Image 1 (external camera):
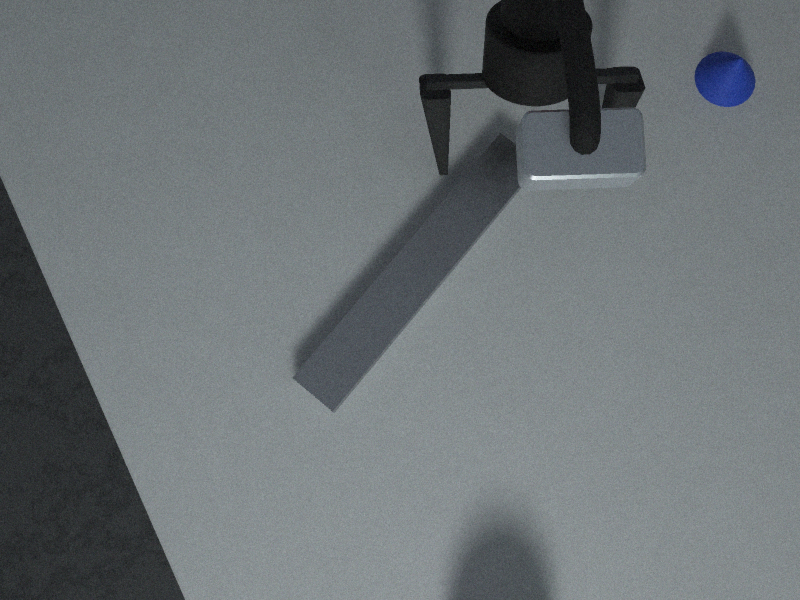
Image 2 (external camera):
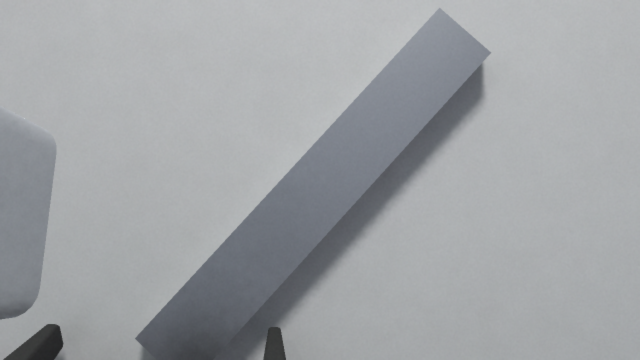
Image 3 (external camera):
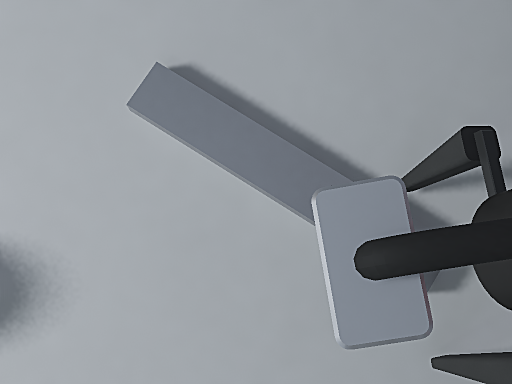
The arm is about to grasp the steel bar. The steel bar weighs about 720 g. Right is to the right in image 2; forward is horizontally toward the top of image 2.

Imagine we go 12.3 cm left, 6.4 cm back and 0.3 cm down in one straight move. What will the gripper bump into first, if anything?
The steel bar
